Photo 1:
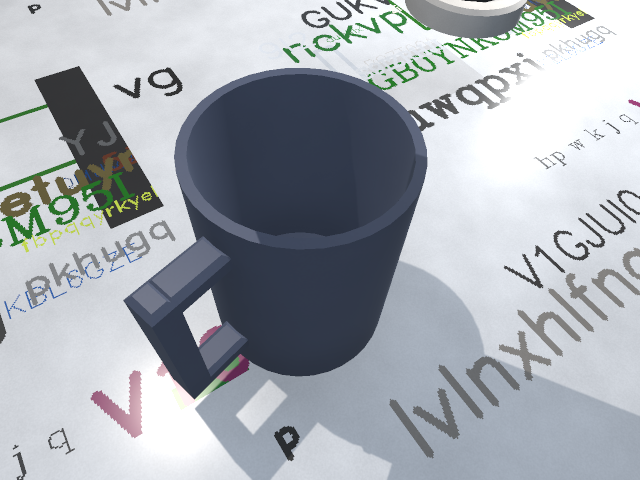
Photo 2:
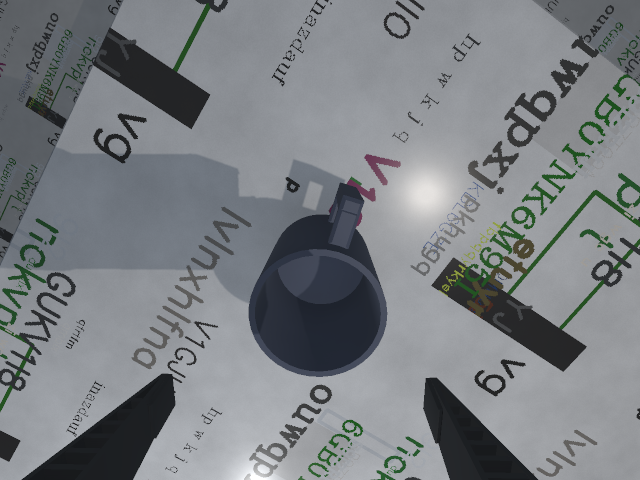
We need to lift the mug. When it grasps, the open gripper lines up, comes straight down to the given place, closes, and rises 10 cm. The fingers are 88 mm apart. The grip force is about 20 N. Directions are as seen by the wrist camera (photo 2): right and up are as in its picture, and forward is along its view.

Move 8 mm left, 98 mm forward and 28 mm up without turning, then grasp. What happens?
A finger hits the mug on the way in.

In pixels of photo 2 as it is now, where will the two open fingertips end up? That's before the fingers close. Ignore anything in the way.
(222, 281) and (367, 282)
